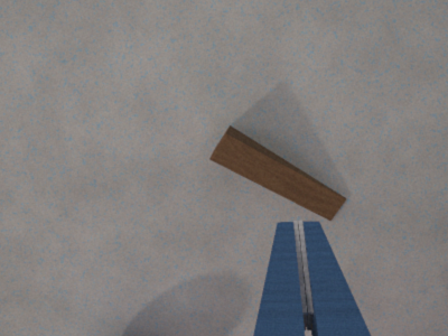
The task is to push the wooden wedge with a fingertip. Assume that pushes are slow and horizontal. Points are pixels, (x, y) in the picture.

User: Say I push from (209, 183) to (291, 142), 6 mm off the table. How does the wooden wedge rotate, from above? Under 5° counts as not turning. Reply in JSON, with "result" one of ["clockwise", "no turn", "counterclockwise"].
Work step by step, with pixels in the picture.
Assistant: In the picture, it goes mostly right.
The center of mass is at (265, 167).
The push's line passes above the center of mass.
Pushing right, above the center of mass, turns it clockwise.
Answer: {"result": "clockwise"}
